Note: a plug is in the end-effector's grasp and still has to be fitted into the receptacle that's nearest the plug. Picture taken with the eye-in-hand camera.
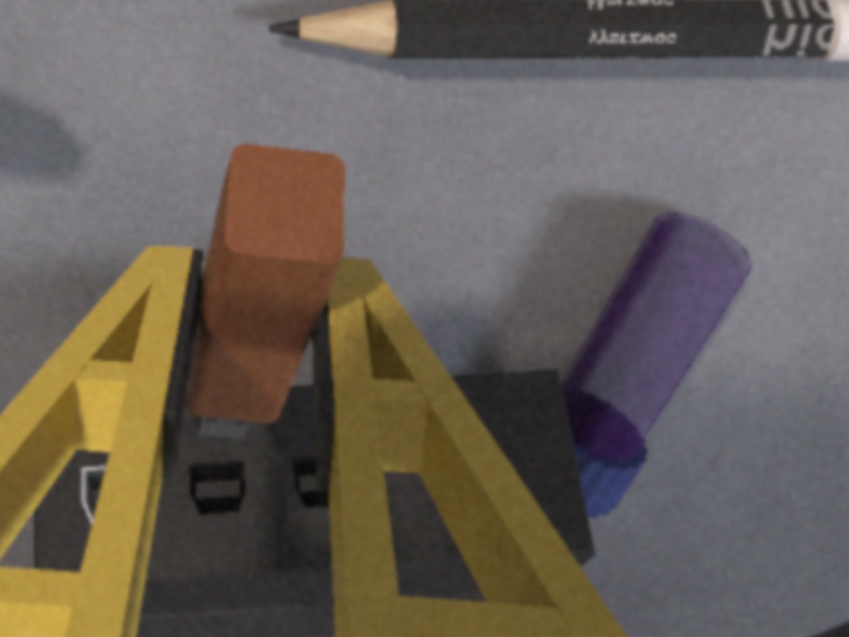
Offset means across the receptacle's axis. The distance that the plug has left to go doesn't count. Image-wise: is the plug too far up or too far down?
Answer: Too far up
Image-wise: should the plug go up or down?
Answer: Down
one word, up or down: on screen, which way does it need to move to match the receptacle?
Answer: down
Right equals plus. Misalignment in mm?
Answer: 0.7 mm
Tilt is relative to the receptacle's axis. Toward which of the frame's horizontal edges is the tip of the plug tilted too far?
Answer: Toward the bottom edge
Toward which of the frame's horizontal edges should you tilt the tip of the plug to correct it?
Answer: Toward the top edge
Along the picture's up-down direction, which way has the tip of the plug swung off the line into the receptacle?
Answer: Downward
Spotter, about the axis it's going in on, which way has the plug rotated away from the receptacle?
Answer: Clockwise
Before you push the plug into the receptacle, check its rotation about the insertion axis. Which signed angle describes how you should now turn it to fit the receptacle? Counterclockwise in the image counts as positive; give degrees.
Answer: +7.8°
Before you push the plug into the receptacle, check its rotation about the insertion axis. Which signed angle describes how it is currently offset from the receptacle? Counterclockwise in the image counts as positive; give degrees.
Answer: -7.8°
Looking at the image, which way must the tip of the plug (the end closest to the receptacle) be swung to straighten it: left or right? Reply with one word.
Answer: right
